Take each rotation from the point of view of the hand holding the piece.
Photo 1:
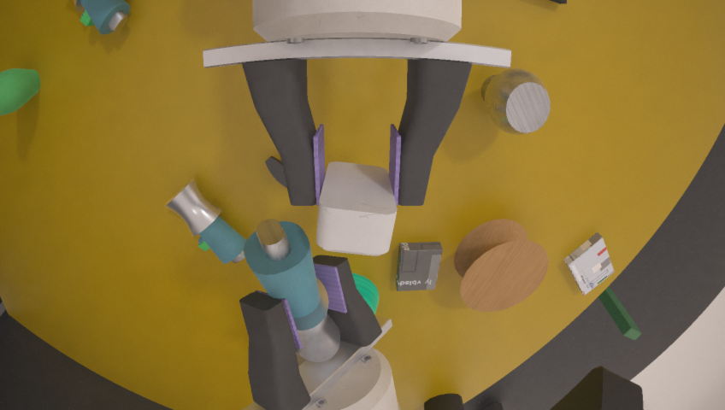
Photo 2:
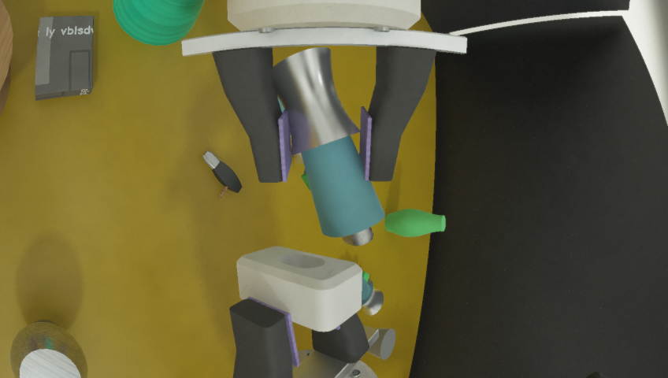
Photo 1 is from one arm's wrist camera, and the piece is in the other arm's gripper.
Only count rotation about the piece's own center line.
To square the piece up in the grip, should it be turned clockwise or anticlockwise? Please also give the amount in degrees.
Clockwise, 26°
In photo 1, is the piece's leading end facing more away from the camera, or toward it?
Toward
